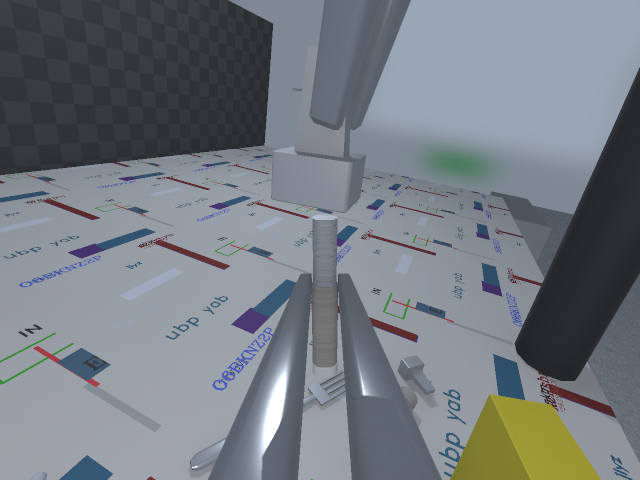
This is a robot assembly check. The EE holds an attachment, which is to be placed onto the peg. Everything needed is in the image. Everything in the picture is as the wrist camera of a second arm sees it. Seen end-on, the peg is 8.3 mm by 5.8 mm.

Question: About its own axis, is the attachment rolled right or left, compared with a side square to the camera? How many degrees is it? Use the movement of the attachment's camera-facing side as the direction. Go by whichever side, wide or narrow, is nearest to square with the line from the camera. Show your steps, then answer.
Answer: Across its leading end, its midline runs from (283,192) to (354,205)
Square to the camera, that would run from (280,195) to (355,202)
So it's rolled about 18° left
Answer: 18° left

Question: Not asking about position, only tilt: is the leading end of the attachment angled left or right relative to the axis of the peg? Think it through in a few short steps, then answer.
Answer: Leading end at (317,198)
10 mm back along its center line: (321,157)
If it were straight, that would be at (317,157)
The difference has a component of 3.9 px right
At about 4.23 px/mm, that's 3.9 / 4.23 = 0.9 mm
Its tail end leans asin(0.9 / 10) = 5° that way, so its leading end points left
Answer: Left

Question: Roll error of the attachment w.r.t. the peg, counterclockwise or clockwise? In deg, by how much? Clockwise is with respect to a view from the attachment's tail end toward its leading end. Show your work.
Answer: Across its leading end, its midline runs from (283,192) to (354,205)
Matched to the peg, that would run from (280,195) to (355,201)
So it's rolled about 18° clockwise
Answer: 18° clockwise

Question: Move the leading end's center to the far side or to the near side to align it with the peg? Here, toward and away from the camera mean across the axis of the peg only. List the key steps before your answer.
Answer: Leading end at (317,198), peg at (324,217)
Gap along the axis ≈ 12.8 mm
Pushed straight on, it lands at (318,245)
Its miss has a component of 28.3 px to the near side
Scale that way ≈ 1.23 px/mm
Offset = 28.3 / 1.23 = 23.0 mm
Answer: Far side

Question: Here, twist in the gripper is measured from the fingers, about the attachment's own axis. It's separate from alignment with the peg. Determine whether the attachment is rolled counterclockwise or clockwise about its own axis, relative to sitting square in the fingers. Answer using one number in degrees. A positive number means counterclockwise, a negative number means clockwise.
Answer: 12

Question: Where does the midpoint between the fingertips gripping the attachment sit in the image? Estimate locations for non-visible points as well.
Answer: (335,126)
